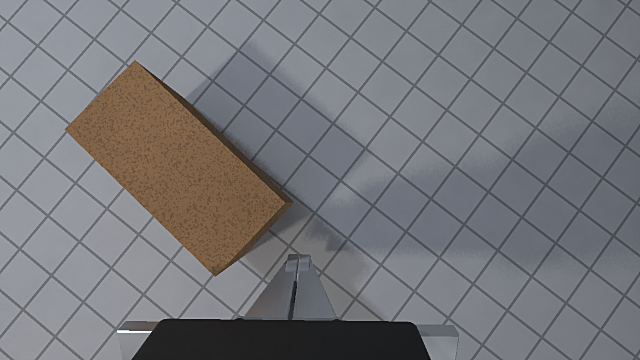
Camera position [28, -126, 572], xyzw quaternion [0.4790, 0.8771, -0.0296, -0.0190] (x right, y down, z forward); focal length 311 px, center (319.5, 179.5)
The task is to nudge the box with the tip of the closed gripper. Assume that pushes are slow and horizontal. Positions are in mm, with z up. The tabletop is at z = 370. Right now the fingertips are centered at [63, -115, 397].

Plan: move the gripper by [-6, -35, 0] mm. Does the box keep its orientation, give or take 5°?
Yes

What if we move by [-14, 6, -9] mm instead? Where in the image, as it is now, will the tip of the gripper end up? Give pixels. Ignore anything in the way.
[321, 249]

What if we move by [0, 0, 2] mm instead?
[299, 267]

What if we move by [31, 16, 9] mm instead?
[292, 339]

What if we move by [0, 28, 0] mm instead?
[342, 294]

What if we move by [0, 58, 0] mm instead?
[388, 324]
